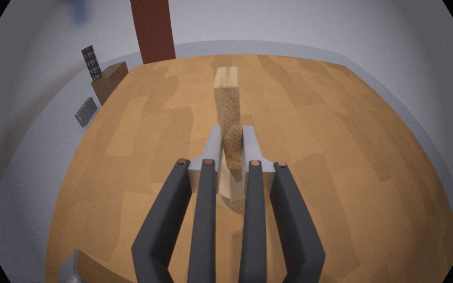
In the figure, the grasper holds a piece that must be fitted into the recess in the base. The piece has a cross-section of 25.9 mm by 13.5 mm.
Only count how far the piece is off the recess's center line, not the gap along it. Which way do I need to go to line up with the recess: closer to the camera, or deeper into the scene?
Closer to the camera.

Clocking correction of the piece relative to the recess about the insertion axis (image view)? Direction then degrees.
CCW 28 deg

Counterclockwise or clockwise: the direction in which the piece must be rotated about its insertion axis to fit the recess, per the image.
counterclockwise

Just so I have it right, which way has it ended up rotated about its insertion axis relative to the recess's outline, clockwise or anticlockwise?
Clockwise

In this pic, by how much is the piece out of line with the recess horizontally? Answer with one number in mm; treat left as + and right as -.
+4 mm

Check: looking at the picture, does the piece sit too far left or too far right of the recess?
Too far left

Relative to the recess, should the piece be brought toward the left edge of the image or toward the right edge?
It should be brought toward the right edge.

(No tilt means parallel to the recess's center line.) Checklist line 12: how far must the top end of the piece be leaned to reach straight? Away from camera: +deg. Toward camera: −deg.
3°

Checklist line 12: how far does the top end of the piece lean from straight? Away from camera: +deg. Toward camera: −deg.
-3°

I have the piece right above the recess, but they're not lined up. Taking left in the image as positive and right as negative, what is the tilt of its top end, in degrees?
5°

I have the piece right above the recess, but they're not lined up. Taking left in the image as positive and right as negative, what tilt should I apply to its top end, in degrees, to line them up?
-5°

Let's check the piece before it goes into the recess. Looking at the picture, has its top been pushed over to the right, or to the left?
Left
